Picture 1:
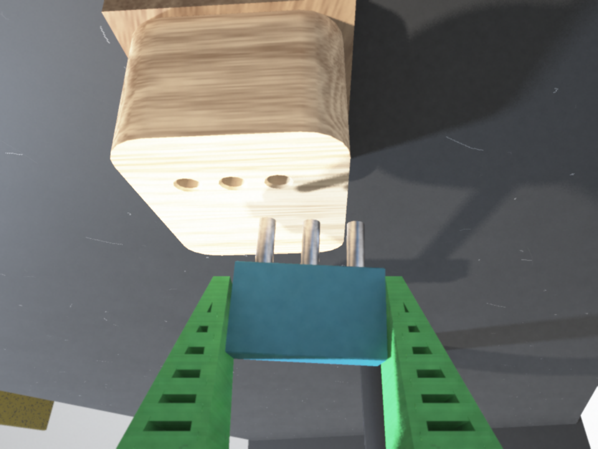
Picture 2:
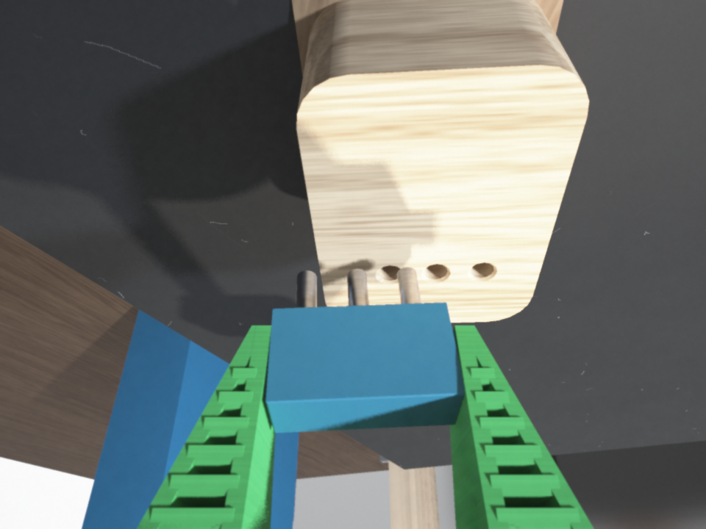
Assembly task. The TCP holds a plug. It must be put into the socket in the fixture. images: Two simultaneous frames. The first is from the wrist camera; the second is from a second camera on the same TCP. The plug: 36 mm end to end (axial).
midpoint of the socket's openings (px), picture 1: [233, 183]
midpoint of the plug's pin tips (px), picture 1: [311, 222]
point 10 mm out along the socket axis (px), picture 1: [231, 218]
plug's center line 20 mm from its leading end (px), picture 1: [308, 294]
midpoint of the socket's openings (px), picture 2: [436, 273]
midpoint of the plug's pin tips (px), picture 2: [356, 275]
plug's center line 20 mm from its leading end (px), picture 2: [361, 345]
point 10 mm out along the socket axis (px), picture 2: [439, 303]
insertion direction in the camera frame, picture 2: [0.01, -0.74, 0.67]
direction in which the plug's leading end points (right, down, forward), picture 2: [-0.05, -0.74, 0.67]
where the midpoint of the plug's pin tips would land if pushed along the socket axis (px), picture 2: [357, 251]
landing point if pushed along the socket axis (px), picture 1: [311, 196]
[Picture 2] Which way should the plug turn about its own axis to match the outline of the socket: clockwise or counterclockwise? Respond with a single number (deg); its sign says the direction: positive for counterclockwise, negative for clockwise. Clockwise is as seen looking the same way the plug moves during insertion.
3
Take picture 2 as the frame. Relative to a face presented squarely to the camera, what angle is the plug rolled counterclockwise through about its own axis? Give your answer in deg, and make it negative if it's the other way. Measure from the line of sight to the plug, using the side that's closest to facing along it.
-2
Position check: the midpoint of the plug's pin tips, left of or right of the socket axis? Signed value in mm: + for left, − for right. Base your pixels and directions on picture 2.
19.7
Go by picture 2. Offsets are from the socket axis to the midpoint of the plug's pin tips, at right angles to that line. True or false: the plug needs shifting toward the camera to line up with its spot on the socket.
False
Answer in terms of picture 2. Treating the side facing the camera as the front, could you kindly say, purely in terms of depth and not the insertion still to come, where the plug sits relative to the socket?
In front of it
